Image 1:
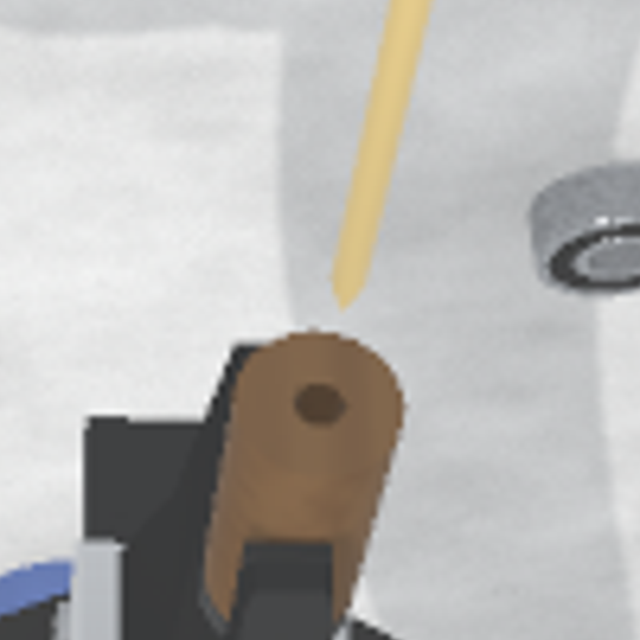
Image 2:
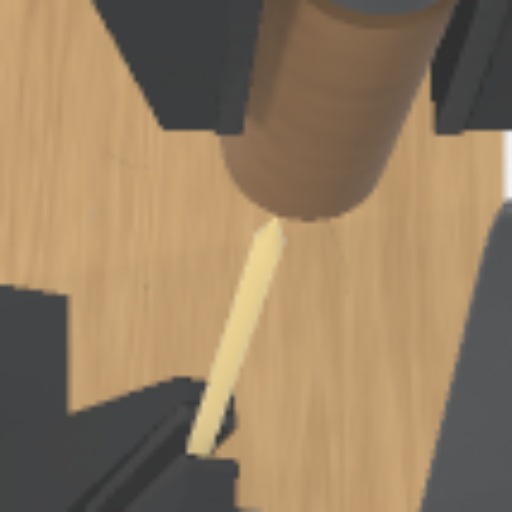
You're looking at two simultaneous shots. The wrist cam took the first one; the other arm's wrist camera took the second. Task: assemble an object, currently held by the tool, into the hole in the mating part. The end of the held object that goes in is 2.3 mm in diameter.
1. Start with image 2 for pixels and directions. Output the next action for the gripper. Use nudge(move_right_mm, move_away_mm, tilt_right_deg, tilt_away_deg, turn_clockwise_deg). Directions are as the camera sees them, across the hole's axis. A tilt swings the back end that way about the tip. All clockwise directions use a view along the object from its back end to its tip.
nudge(0.1, 0.1, 0, 0, 0)
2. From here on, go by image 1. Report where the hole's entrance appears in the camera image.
(319, 403)
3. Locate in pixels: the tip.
(341, 309)
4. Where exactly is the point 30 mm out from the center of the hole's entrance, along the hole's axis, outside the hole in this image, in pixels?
(382, 131)
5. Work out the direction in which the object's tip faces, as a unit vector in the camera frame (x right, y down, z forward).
[-0.08, 0.53, 0.84]
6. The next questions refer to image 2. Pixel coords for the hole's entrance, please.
(304, 144)
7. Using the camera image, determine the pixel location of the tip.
(276, 219)
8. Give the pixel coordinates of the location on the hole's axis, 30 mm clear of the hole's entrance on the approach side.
(244, 318)
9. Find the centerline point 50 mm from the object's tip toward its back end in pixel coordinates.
(199, 449)
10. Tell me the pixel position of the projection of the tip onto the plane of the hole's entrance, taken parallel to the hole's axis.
(301, 144)
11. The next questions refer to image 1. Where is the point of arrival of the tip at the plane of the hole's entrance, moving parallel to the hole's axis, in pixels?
(319, 404)
